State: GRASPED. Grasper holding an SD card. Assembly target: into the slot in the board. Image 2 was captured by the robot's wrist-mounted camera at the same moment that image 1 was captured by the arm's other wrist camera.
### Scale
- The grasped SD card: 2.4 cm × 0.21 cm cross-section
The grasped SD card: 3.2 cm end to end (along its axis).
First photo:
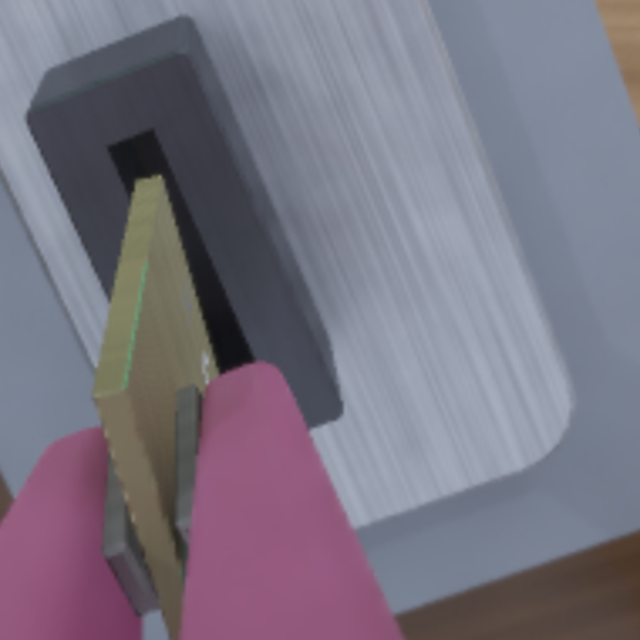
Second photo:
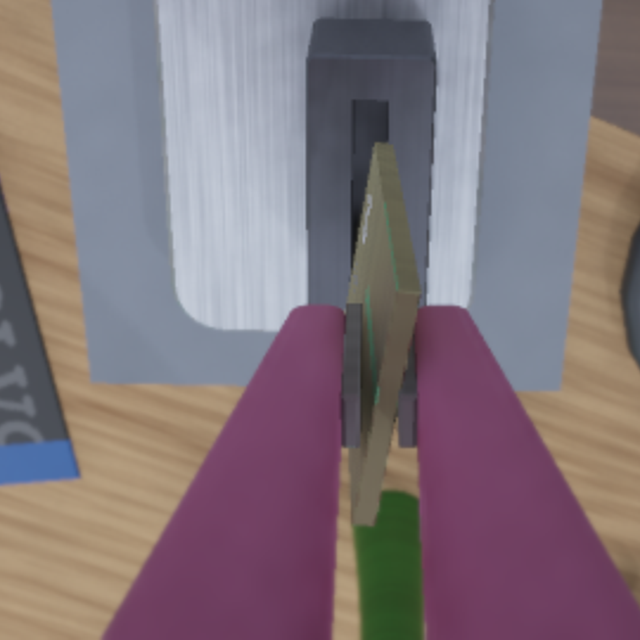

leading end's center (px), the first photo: x=187, y=309
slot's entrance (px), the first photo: x=188, y=269
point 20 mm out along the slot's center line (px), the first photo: x=185, y=371
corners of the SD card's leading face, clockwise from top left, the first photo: x=136, y=180, x=161, y=174, x=235, y=430, x=210, y=435
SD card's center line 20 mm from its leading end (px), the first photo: x=173, y=448
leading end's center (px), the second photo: x=366, y=237
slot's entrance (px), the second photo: x=368, y=197
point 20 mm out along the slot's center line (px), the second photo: x=366, y=288
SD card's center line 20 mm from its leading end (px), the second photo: x=376, y=334
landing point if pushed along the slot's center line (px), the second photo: x=367, y=198
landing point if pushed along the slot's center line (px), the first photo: x=188, y=266
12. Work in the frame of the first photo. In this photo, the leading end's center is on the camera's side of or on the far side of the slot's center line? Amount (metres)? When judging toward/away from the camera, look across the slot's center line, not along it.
0.0003 m to the camera's side
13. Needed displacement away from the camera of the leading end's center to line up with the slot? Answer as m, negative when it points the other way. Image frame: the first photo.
0.0003
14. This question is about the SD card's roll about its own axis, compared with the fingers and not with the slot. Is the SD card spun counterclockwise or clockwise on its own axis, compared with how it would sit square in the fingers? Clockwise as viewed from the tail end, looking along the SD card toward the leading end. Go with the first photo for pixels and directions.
clockwise
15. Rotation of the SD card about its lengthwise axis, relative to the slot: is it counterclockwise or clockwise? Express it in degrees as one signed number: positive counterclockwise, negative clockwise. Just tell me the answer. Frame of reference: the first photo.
-8
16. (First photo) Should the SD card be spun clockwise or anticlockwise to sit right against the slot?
anticlockwise
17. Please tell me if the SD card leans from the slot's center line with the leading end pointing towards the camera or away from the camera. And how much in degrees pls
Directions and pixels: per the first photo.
4 degrees towards
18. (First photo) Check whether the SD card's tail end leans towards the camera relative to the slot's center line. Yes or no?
no
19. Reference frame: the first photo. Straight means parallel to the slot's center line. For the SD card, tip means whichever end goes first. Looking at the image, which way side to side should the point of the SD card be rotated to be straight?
Left
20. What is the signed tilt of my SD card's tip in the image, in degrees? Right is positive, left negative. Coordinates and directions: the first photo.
2°
